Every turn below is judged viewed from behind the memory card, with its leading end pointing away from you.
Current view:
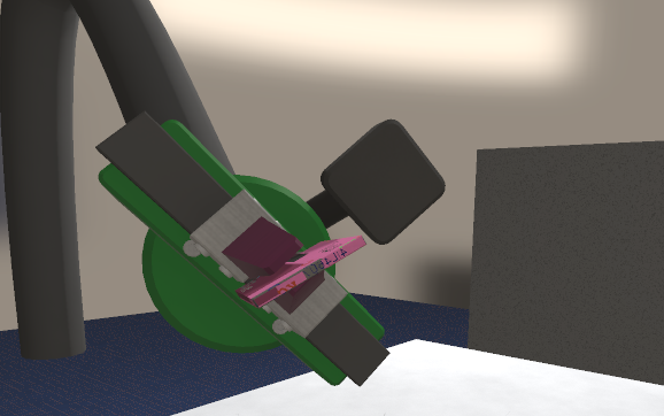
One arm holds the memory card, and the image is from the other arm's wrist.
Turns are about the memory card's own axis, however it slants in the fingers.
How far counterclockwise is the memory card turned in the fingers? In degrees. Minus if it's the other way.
+14

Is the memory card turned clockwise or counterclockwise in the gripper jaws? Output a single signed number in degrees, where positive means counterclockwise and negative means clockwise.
+14
